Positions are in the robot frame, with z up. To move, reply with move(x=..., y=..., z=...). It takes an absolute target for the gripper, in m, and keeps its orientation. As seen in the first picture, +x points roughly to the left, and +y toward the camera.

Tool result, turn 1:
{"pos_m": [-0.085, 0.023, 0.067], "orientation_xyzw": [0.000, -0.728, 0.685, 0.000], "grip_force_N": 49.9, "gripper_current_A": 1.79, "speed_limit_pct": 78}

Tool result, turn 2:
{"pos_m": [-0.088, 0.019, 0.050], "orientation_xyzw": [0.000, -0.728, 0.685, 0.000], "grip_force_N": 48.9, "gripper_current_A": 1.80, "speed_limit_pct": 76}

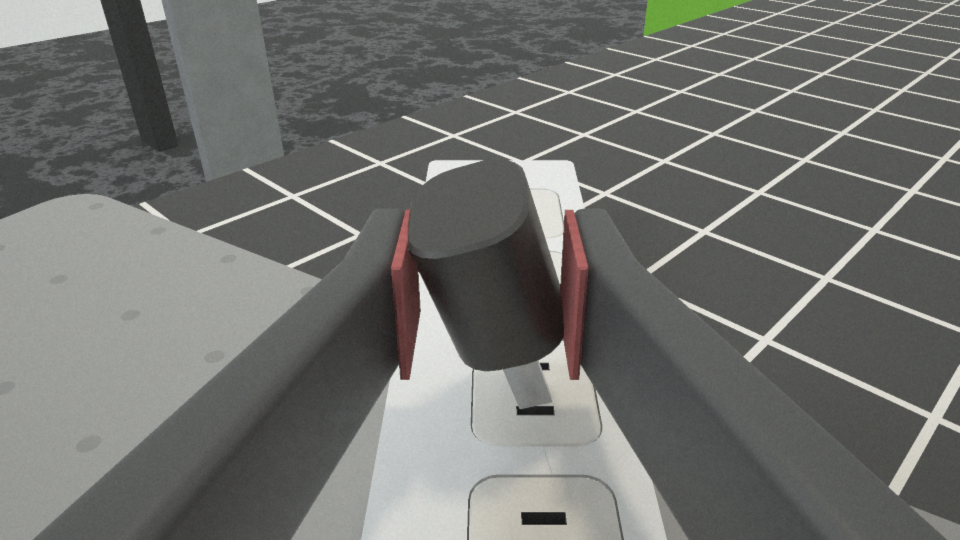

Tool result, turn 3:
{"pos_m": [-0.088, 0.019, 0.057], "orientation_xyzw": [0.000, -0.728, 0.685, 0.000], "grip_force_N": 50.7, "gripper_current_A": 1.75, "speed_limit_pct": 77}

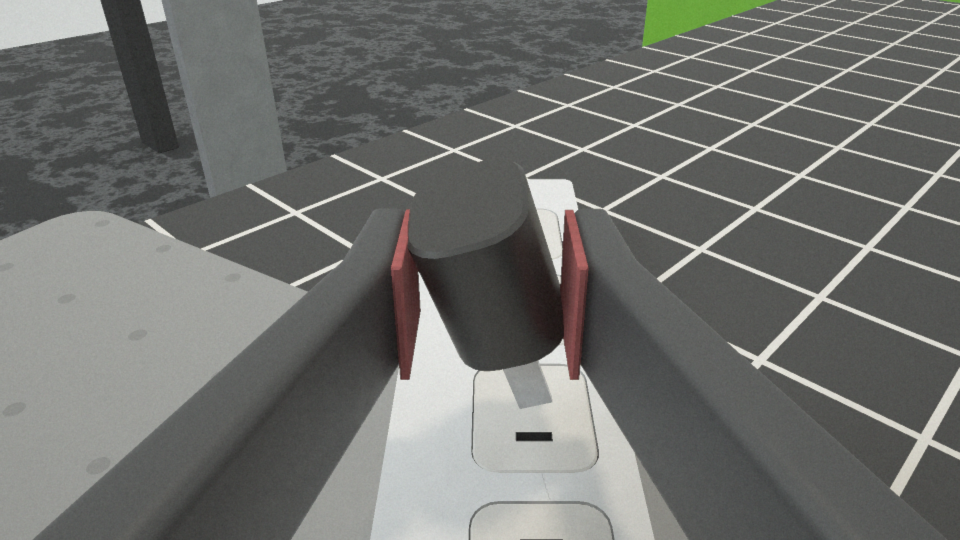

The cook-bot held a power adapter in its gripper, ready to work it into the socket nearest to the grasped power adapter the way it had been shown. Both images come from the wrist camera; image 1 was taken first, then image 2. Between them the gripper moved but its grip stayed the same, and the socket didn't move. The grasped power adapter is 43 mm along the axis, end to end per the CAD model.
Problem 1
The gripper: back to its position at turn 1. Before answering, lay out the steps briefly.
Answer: Now at [-0.088, 0.019, 0.057]
Move by [0.003, 0.004, 0.010]
x: -0.088 + 0.003 = -0.085
y: 0.019 + 0.004 = 0.023
z: 0.057 + 0.010 = 0.067
Answer: move(x=-0.085, y=0.023, z=0.067)

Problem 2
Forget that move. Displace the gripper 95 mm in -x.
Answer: move(x=-0.183, y=0.019, z=0.057)

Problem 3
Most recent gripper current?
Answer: 1.75 A
